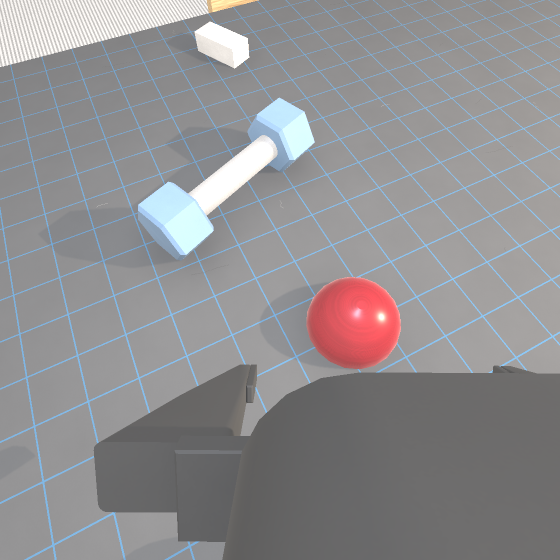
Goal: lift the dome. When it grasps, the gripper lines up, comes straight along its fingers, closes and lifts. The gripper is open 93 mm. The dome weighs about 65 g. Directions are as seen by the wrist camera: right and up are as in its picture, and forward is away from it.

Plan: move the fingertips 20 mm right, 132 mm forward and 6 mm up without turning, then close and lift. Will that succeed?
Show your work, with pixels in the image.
Open fingertips: (293, 319) and (413, 320)
Their height above the table: 12 mm
Way in: clear.
The fingers overlap it by 26 mm from their tips.
Width at the pads: 69 mm
Once gripped, the pads press on it about 20° from head-on.
Weight: about 65 g
Center of mass: (355, 316)
The pads can hold that.
Answer: Yes

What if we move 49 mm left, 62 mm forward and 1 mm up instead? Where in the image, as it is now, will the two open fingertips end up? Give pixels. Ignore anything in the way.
(178, 341) and (339, 341)

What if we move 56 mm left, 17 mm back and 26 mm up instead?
(91, 310) and (360, 312)

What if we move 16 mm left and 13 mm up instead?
(215, 340) and (450, 341)

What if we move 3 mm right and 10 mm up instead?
(264, 345) and (499, 346)

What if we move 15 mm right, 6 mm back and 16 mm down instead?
(295, 418) and (542, 419)

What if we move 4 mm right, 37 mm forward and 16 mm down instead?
(269, 384) and (454, 385)

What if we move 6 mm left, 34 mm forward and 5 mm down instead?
(249, 364) and (437, 365)
